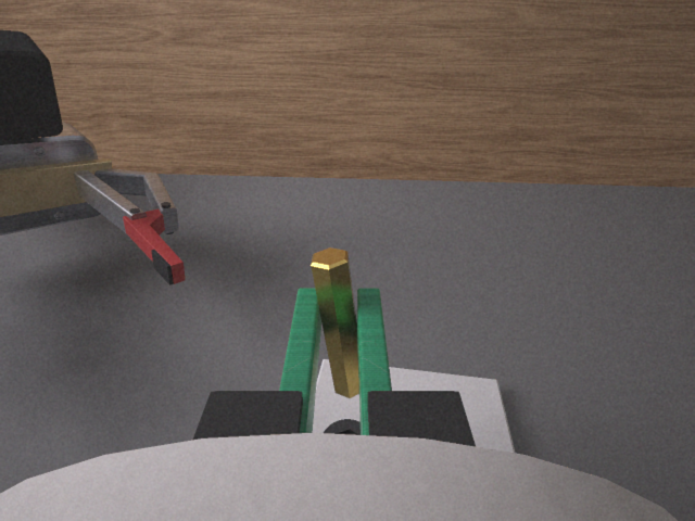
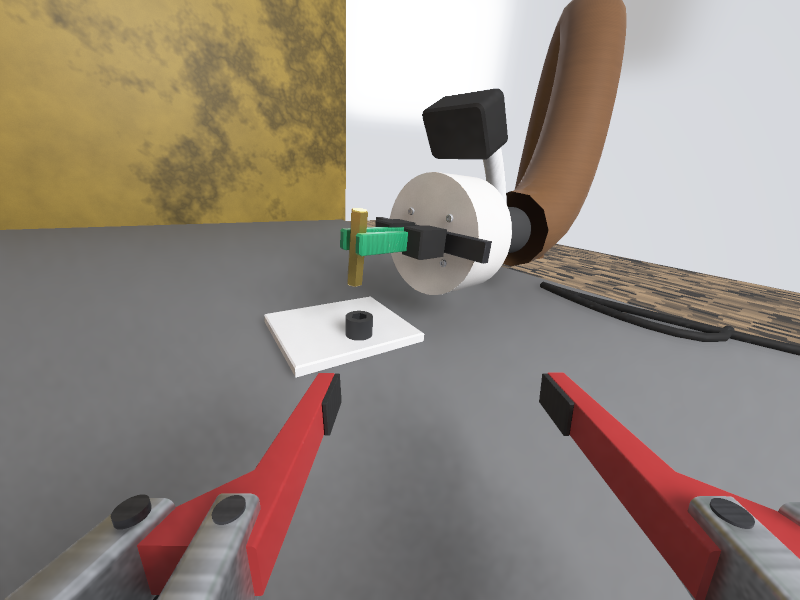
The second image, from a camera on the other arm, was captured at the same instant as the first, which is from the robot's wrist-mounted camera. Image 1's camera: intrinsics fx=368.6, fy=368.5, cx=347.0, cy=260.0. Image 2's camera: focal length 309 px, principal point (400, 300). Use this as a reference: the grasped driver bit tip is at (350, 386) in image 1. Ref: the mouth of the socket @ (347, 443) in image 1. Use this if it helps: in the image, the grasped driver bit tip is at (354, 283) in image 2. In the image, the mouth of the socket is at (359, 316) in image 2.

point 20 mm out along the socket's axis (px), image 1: (347, 401)
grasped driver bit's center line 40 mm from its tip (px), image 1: (331, 268)
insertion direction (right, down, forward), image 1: [0.00, 0.85, 0.52]
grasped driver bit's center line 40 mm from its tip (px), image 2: (359, 215)
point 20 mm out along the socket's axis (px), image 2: (359, 285)
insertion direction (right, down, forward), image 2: [-0.07, 0.93, 0.37]
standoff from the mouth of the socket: 21.8 mm
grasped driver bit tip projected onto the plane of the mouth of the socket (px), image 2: (353, 317)
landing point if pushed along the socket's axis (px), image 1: (349, 432)
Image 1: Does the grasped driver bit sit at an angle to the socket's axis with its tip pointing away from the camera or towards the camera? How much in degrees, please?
towards, 1°
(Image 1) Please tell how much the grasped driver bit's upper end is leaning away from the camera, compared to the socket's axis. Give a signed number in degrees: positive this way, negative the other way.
1
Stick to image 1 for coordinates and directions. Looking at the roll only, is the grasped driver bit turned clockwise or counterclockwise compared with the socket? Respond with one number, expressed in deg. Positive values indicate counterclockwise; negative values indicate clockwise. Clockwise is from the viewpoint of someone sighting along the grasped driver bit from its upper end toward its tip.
9
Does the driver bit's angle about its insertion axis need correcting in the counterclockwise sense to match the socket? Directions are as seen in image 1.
No.
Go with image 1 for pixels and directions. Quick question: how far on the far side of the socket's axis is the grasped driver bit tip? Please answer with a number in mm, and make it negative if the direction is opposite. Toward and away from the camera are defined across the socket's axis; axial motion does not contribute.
3.6
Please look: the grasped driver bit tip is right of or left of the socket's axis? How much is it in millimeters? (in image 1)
right, 0.6 mm
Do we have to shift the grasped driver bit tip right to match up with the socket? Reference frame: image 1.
no
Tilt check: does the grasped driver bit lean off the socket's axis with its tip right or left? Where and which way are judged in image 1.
right
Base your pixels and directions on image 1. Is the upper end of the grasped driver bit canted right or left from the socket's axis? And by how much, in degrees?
left, 7°
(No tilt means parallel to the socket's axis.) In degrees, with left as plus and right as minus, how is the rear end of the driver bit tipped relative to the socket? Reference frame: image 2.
-3°
